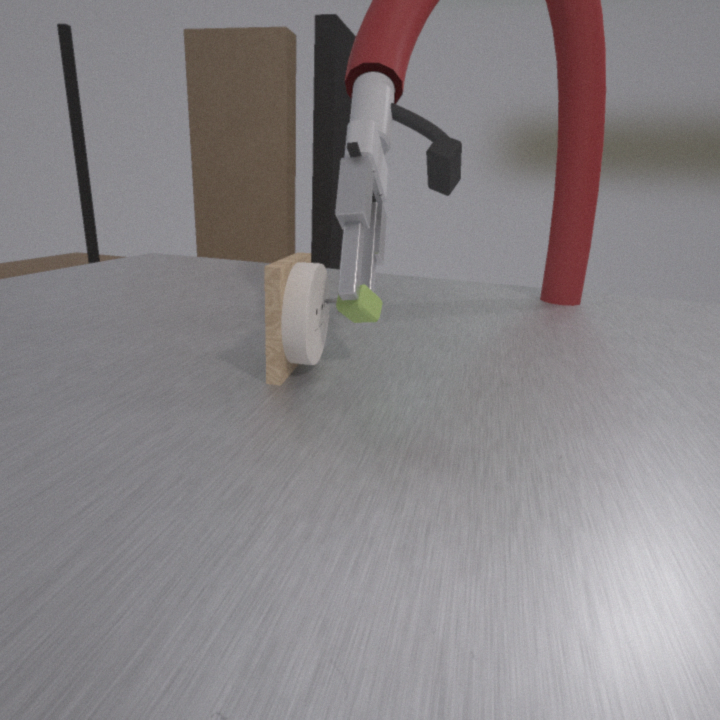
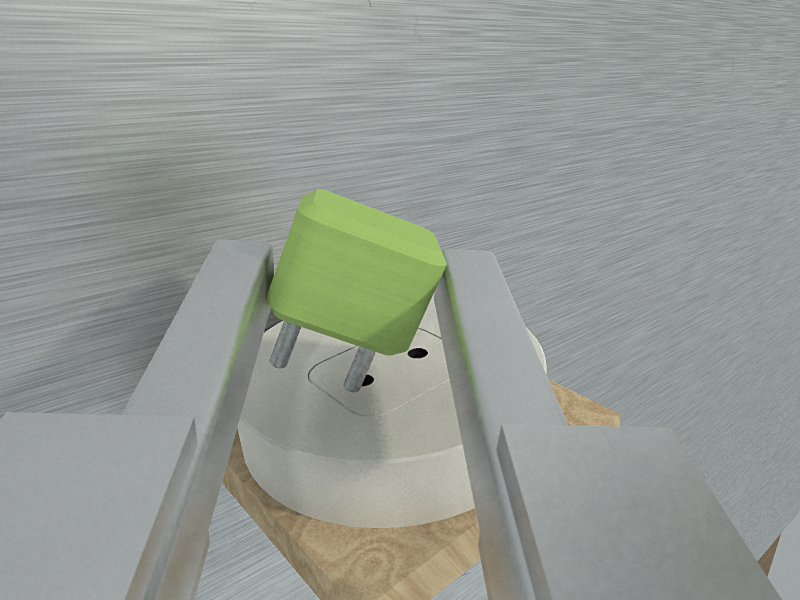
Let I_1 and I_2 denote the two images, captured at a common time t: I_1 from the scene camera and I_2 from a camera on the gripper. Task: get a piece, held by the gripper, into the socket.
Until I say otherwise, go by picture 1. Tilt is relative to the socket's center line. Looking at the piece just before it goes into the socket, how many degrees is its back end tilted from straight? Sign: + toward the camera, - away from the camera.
+26°
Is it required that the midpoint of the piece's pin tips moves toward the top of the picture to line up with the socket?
no
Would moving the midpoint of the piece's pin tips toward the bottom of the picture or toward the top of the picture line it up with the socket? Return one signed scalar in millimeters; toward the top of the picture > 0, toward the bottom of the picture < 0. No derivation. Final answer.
-4
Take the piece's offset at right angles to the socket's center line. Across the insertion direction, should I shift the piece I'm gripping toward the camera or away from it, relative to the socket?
I should shift it toward the camera.
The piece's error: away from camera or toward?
Away from the camera.
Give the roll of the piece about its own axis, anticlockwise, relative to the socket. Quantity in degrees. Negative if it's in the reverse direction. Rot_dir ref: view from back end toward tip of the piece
-37
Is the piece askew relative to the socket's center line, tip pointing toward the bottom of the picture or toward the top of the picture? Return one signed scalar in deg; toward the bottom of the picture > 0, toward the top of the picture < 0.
6
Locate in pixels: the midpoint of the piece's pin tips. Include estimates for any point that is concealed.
(332,305)
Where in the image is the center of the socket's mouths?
(319,309)
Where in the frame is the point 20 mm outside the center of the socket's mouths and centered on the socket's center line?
(342,311)
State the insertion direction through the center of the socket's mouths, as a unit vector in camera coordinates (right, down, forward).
[-0.99, -0.10, 0.14]
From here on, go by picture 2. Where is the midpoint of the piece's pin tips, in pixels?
(314,376)
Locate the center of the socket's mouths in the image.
(391,366)
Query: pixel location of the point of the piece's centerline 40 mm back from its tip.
(373,229)
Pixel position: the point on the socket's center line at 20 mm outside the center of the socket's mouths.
(385,299)
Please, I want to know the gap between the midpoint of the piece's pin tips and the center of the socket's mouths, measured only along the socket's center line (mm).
6 mm
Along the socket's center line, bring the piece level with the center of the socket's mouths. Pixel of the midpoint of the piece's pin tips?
(317,398)
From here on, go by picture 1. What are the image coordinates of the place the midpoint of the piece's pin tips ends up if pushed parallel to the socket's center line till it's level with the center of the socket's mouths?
(325,305)
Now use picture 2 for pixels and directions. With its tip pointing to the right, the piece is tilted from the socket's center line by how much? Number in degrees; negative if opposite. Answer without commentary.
-26
